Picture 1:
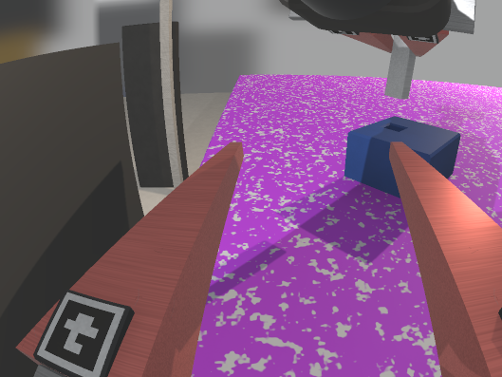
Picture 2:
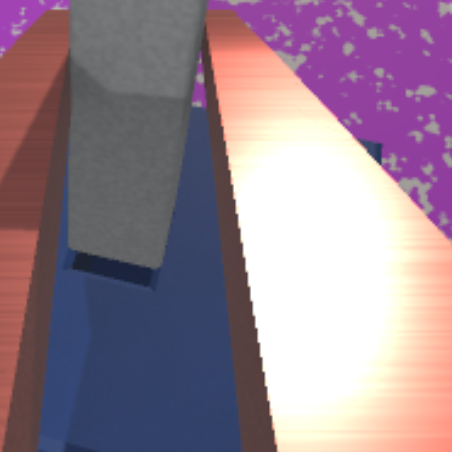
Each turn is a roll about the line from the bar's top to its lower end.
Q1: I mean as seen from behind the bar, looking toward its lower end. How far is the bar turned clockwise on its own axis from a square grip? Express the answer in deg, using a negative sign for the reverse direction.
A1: +12
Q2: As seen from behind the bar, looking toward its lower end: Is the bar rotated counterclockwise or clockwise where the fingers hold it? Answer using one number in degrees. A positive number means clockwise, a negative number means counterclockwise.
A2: +12
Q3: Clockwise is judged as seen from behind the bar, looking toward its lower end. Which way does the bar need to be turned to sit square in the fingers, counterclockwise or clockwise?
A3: counterclockwise
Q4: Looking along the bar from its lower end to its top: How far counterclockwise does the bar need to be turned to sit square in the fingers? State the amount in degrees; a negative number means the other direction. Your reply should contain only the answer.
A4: -12
